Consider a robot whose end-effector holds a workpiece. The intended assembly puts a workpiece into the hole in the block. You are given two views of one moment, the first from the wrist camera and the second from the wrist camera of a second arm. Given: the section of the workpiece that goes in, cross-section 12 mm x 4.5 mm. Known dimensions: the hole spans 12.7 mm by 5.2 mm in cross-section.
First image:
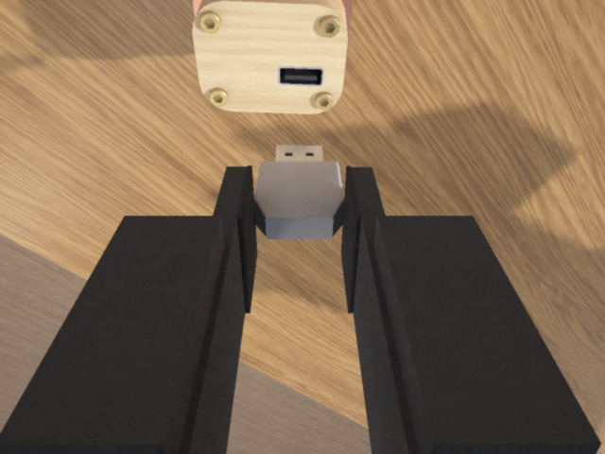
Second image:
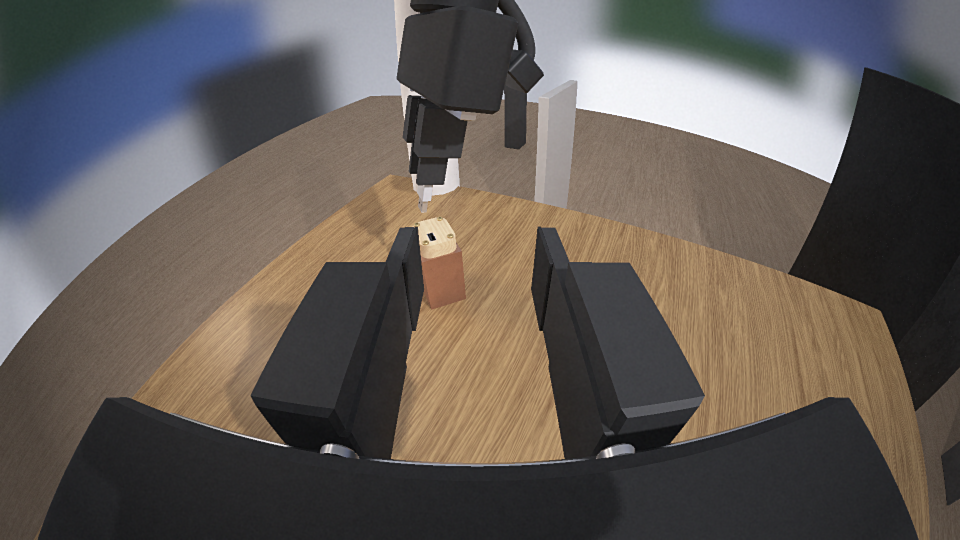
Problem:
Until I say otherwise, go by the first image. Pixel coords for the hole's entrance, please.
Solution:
(300, 76)

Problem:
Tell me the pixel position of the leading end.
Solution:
(299, 152)

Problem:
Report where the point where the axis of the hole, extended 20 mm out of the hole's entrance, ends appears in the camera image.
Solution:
(299, 114)

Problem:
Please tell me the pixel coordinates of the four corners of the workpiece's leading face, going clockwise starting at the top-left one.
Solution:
(276, 144), (322, 145), (321, 160), (276, 160)

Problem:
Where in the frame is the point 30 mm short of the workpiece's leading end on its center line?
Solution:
(299, 213)

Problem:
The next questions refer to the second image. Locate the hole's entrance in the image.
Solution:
(431, 236)

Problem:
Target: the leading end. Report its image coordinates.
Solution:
(422, 209)

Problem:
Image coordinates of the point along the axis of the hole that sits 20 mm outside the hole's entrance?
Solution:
(428, 218)

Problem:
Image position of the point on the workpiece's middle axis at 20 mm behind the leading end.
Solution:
(424, 188)

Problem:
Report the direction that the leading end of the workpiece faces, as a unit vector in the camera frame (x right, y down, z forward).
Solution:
[-0.19, 0.80, 0.58]

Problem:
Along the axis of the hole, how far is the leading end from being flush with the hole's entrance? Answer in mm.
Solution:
30.5 mm

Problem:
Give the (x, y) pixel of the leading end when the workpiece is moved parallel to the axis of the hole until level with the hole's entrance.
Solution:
(426, 238)

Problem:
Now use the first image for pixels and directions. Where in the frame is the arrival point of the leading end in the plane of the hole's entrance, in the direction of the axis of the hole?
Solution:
(301, 90)

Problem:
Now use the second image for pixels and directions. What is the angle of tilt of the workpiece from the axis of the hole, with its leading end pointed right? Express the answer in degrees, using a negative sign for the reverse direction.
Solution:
-13.5

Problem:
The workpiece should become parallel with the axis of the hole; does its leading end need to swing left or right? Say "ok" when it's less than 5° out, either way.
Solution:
Right

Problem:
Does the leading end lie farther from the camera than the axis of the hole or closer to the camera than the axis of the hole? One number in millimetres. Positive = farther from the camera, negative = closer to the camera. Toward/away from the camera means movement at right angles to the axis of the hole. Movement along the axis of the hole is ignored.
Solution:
-1.1

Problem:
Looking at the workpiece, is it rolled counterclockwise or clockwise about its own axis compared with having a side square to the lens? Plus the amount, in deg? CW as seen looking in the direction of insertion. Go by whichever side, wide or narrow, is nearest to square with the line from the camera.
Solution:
Hard to tell from this view: probably between 8.0° counterclockwise and 40.0° counterclockwise. A closer look or another angle would help.

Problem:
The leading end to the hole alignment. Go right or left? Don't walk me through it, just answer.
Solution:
Right

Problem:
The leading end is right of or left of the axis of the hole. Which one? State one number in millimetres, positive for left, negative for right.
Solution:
4.6

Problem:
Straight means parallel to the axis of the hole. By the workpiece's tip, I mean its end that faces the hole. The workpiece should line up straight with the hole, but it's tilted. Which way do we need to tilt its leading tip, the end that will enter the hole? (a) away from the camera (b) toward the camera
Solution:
a
